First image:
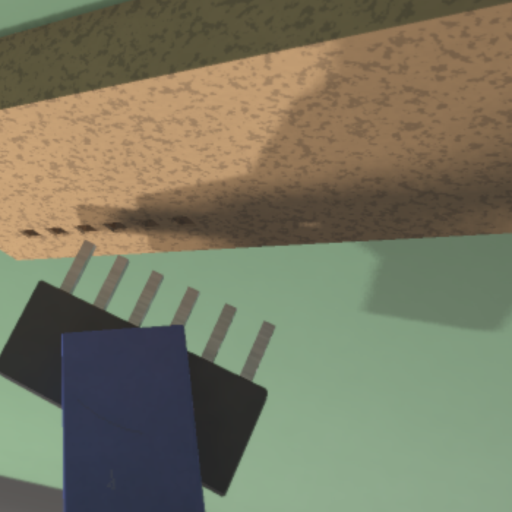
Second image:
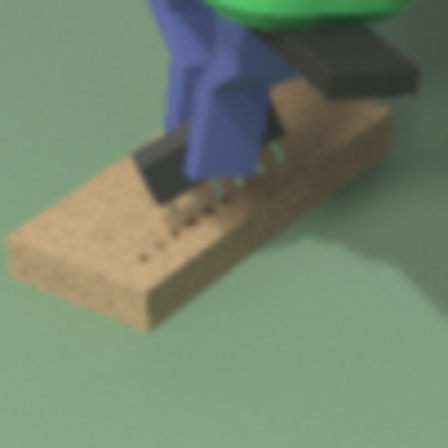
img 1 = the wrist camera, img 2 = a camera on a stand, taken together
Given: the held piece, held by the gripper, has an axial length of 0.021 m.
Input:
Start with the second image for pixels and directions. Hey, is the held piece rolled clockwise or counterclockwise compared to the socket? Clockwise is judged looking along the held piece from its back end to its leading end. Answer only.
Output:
Clockwise
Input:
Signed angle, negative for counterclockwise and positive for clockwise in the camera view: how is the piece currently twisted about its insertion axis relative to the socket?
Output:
27°
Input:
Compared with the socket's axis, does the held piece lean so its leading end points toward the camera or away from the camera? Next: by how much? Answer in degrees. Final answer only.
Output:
10 deg away
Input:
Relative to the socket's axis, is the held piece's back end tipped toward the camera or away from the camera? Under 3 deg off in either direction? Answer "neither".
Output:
Toward
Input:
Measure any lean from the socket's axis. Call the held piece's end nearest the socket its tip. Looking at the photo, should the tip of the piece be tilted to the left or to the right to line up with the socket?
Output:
To the left.
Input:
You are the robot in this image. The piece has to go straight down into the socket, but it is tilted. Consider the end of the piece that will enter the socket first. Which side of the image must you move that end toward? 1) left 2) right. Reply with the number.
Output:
1
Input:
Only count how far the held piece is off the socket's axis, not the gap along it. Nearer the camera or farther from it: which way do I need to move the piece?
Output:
Nearer the camera.
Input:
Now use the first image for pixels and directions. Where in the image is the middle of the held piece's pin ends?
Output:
(176, 281)
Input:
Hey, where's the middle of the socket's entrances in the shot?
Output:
(101, 228)
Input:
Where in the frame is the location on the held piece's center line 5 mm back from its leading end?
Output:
(159, 316)
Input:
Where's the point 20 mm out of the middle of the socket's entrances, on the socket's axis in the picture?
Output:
(72, 372)
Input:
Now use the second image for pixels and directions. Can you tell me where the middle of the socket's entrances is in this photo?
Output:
(184, 227)
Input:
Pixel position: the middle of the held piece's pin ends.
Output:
(230, 189)
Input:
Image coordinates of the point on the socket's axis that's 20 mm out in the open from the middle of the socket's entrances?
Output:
(177, 150)
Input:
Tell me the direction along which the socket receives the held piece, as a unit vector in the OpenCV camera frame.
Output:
[-0.02, 0.89, 0.45]
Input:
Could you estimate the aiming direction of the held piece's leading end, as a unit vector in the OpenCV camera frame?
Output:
[0.18, 0.75, 0.64]
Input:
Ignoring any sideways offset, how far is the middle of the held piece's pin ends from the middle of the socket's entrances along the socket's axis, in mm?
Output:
6.1 mm
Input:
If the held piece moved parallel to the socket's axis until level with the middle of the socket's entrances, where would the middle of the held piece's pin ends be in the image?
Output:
(232, 212)
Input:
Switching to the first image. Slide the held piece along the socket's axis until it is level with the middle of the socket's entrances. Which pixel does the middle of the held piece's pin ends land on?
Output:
(182, 238)
